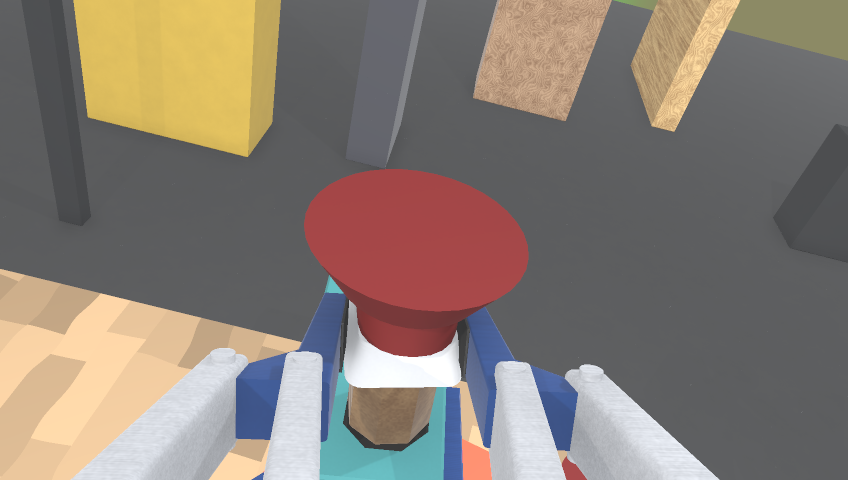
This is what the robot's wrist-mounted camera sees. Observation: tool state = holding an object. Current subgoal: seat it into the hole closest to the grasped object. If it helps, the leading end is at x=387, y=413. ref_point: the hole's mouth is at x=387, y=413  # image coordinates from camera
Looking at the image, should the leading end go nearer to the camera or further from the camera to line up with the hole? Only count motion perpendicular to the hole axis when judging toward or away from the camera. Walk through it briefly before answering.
Leading end at x=387, y=413, hole at x=387, y=413
Gap along the axis ≈ 1.1 mm
Pushed straight in, it lands at x=387, y=415
Its miss has a component of 2.3 px nearer to the camera
Scale that way ≈ 2.87 px/mm
Offset = 2.3 / 2.87 = 0.8 mm
Final answer: Further

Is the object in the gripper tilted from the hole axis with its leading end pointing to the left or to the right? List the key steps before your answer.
Leading end at x=387, y=413
50 mm back along its center line: x=409, y=276
If it were straight, that would be at x=398, y=284
The difference has a component of 10.5 px to the right
At about 4.12 px/mm, that's 10.5 / 4.12 = 2.5 mm
Its rear end leans asin(2.5 / 50) = 3° that way, so its leading end points to the left
Final answer: Left

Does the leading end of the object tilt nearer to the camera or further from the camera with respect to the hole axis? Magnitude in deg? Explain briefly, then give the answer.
If it were straight, the object would be seen about 37° from end-on
It's seen about 41° from end-on
Its rear end leans 41 - 37 = 4° further from the camera, so its leading end points nearer to the camera
Final answer: Nearer, 4 degrees

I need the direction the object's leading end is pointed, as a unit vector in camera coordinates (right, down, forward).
[-0.14, 0.82, 0.56]
